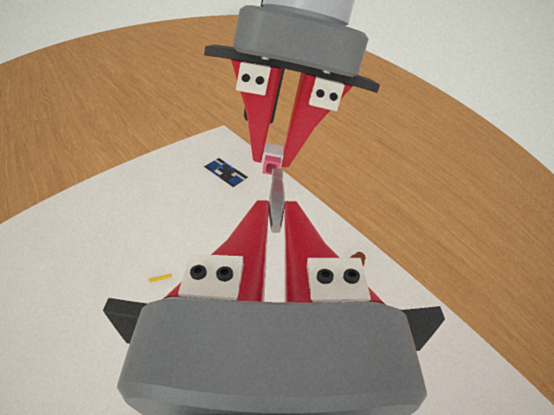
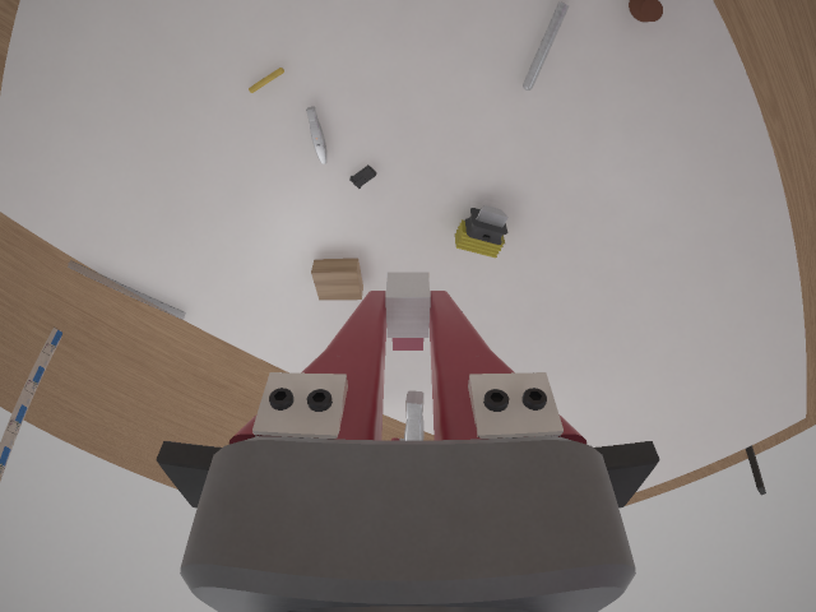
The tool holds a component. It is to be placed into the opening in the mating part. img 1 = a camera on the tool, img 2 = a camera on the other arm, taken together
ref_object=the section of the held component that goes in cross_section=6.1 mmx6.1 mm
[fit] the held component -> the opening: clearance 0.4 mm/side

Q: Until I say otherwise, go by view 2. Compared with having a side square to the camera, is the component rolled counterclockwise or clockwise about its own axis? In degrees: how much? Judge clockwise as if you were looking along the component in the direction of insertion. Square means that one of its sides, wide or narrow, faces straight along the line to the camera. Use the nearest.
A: Counterclockwise, 7°

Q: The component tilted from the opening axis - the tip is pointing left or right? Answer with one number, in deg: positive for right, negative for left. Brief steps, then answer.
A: Tip at [414, 397]
20 mm back along its center line: [414, 428]
If it were straight, that would be at [414, 428]
The difference has a component of 0.0 px right
At about 2.55 px/mm, that's 0.0 / 2.55 = 0.0 mm
Its rear end leans asin(0.0 / 20) = 0° that way
Answer: 0

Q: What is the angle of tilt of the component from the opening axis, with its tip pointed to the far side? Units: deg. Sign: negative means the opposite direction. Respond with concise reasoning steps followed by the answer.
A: Tip at [414, 397]
20 mm back along its center line: [414, 428]
If it were straight, that would be at [414, 428]
The difference has a component of 0.0 px to the far side
At about 2.07 px/mm, that's 0.0 / 2.07 = 0.0 mm
Its rear end leans asin(0.0 / 20) = 0° that way
Answer: 0

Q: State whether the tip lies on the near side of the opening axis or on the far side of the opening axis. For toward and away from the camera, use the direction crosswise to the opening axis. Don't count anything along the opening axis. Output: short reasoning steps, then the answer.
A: View 2: tip at [414, 397], opening at [407, 341]
View 1: tip at [277, 173], opening at [271, 168]
Let g be the gap along the axis, d the offset away from view 2's camera, and s the offset to the right in view 2
s ≈ 2.6 mm
In view 2 it looks 20.2 mm out along the axis: 0.72 g - 0.69 d + 0.01 s = 20.2
In view 1 it looks 2.4 mm out along the axis: 0.48 g + 0.87 d + 0.11 s = 2.4
Solving: g = 19.9 mm, d = -8.5 mm
Answer: Near side

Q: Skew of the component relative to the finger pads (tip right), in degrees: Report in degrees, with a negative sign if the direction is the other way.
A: 0
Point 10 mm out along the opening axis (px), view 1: [270, 176]
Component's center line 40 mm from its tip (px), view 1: [276, 216]
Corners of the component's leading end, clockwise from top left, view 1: [272, 168], [283, 168], [282, 178], [271, 177]
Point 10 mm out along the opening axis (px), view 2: [407, 361]
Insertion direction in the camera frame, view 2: [0.00, -0.78, -0.63]
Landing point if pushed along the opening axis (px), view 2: [415, 359]
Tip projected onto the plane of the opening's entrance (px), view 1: [277, 157]

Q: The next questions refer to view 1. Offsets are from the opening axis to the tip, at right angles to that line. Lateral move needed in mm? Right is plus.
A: -3.8 mm

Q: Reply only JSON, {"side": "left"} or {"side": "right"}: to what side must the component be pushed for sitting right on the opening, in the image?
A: {"side": "left"}
